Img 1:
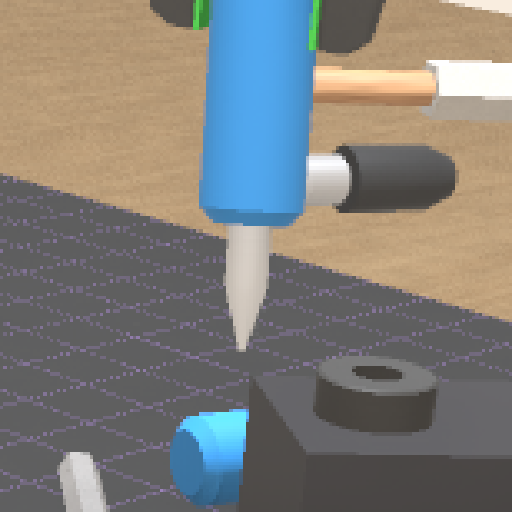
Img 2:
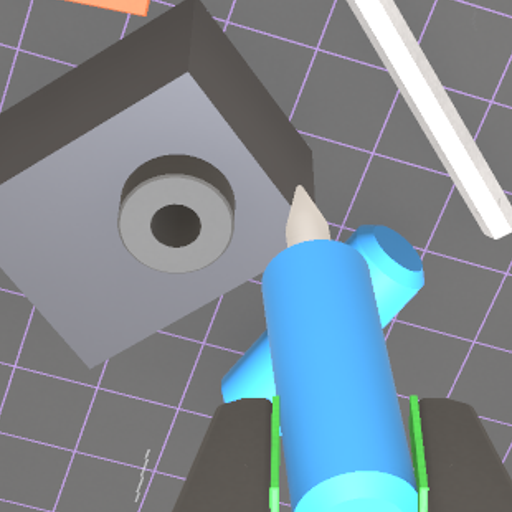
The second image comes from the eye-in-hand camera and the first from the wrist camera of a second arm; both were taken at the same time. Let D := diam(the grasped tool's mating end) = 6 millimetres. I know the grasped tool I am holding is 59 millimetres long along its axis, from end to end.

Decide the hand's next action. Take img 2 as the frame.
Tilt the grasped tool's rear end 5.6° to the left and 9.4° toward the viewer, pivoting on its tip. Shift the grasped tool 17.6 mm to the left and 7.8 mm away from the viewer. Then push it straight in.
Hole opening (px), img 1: [378, 372]
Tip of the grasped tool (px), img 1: [241, 350]
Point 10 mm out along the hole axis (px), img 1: [386, 302]
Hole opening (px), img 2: [175, 226]
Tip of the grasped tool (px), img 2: [299, 187]
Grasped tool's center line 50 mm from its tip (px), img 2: [347, 462]
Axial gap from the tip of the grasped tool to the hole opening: 1.6 mm
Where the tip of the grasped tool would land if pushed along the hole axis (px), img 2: [299, 181]
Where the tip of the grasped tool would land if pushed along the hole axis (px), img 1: [240, 361]
